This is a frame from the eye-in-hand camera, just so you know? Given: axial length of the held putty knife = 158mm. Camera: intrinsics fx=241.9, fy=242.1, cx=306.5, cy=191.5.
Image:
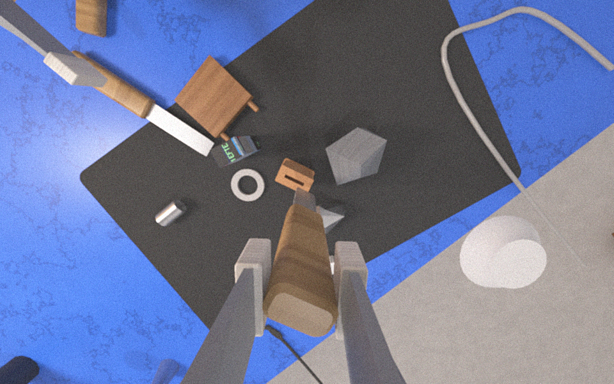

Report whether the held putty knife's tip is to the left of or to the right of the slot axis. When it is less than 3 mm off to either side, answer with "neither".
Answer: Right

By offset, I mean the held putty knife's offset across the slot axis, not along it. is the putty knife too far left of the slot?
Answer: no

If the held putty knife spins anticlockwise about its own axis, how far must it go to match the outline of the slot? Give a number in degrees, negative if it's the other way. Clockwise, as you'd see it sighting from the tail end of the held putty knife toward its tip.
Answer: 1

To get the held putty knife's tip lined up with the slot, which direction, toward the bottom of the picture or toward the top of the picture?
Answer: Up

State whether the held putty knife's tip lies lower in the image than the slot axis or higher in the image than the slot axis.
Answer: Lower

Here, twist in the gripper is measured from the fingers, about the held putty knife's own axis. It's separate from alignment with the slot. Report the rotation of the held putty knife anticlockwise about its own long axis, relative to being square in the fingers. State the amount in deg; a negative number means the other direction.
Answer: -25
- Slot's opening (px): (294, 180)
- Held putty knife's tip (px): (305, 191)
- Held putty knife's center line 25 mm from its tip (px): (305, 198)
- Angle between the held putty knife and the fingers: 1°
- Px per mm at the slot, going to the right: 1.0
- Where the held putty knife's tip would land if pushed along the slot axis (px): (305, 189)
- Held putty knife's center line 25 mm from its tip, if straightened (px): (305, 198)
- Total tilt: 0°
